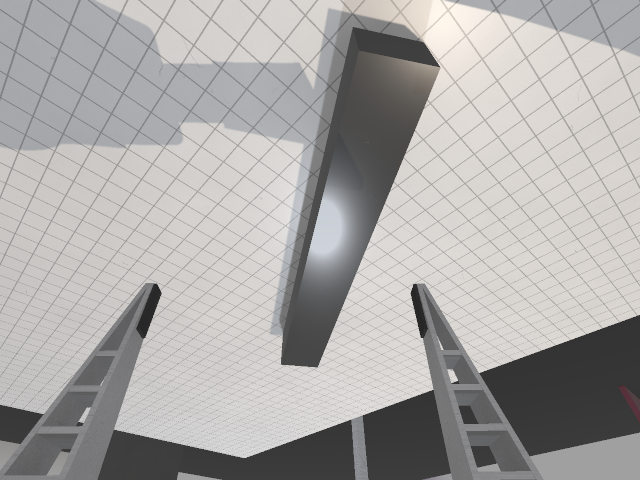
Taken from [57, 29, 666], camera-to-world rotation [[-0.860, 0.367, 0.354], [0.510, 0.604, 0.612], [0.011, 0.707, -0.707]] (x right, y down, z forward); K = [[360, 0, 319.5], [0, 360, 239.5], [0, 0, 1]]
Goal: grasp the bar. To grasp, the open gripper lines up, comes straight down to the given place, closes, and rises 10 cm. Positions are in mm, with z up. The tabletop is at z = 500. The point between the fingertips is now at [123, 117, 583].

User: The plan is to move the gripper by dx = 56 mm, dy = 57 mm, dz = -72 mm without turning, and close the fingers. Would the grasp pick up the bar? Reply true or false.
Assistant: false

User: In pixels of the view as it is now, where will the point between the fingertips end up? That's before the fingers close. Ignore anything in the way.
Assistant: [271, 272]

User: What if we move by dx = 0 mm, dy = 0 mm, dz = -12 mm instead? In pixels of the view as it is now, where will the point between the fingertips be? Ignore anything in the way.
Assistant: [288, 264]

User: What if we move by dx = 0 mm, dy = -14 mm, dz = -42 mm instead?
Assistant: [273, 193]
